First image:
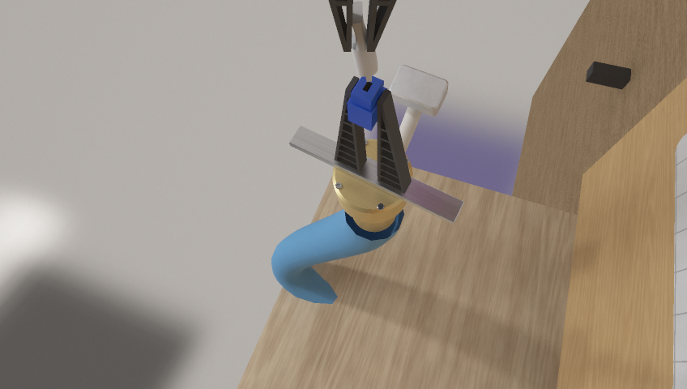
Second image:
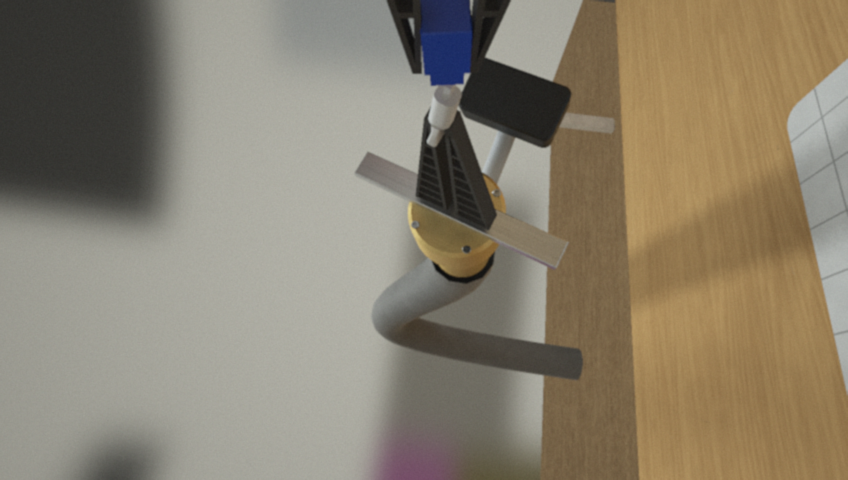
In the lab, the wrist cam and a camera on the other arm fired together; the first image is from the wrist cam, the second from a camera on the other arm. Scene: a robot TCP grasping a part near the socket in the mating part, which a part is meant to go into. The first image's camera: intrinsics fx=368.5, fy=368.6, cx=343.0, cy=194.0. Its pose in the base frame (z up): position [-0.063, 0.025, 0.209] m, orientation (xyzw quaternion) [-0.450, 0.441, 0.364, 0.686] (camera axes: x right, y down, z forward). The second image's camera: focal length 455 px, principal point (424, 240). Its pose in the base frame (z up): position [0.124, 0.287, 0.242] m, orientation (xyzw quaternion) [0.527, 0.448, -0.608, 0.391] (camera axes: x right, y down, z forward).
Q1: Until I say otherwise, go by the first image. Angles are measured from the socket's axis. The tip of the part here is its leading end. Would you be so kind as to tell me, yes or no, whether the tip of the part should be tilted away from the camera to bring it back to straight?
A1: Yes
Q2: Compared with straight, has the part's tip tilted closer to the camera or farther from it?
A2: Closer to the camera.
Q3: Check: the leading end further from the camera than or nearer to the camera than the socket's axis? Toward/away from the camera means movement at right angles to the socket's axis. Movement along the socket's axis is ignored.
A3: Nearer
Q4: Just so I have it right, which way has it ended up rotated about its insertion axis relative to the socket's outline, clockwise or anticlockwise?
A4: Anticlockwise
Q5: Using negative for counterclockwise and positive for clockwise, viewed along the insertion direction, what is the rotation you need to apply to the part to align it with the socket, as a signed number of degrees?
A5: +29.6°
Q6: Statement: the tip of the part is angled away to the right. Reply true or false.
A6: true
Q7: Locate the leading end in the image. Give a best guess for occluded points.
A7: (369, 77)
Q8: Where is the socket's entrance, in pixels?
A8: (367, 86)
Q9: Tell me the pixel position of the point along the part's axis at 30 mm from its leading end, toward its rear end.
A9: (357, 19)
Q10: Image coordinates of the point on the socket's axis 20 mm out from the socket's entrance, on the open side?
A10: (368, 57)
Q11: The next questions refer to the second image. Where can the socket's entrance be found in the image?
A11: (446, 68)
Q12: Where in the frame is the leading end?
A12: (450, 83)
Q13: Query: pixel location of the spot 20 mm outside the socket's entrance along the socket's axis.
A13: (447, 105)
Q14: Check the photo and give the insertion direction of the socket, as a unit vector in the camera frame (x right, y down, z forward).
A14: [-0.06, -0.30, -0.95]
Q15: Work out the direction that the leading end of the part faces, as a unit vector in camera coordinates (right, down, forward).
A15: [0.12, -0.31, -0.94]
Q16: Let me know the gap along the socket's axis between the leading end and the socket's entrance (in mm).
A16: 9.0 mm
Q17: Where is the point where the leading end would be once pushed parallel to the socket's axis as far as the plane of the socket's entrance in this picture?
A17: (450, 65)
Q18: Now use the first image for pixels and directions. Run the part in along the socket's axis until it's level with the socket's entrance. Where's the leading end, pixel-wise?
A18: (368, 89)
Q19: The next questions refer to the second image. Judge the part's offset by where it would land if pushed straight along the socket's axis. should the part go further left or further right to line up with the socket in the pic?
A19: further left
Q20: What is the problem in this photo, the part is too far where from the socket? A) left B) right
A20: B
